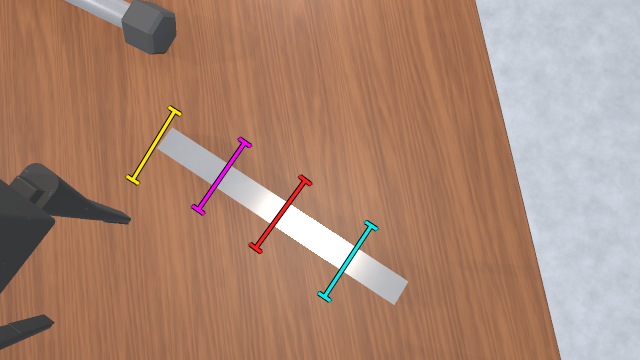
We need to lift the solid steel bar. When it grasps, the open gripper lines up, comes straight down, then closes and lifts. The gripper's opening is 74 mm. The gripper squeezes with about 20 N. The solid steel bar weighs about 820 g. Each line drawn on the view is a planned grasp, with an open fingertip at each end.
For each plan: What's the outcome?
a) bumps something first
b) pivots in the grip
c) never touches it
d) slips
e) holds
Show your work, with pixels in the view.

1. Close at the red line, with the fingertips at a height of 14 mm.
Open fingertips: (255, 248) and (305, 180)
Way in: clear.
The fingers overlap it by 5 mm from their tips.
Width at the pads: 23 mm
Once gripped, the pads press on it head-on.
Weight: about 820 g
Center of mass: (280, 214), 1 mm horizontally from the middle of where it's gripped
The pads can hold that.
Answer: e
